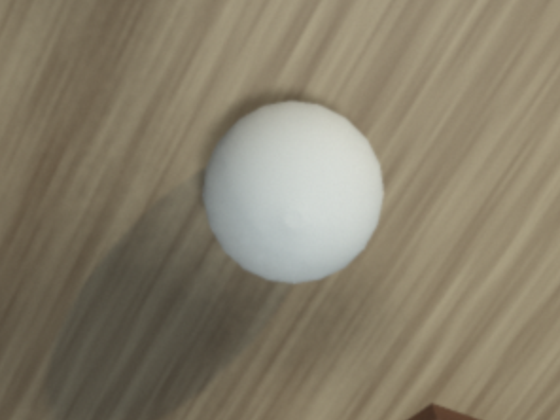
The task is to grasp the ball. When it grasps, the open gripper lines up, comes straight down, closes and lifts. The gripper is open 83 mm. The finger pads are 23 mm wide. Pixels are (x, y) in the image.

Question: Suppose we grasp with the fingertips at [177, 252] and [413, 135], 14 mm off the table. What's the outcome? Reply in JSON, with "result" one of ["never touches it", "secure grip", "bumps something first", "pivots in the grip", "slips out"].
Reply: {"result": "secure grip"}
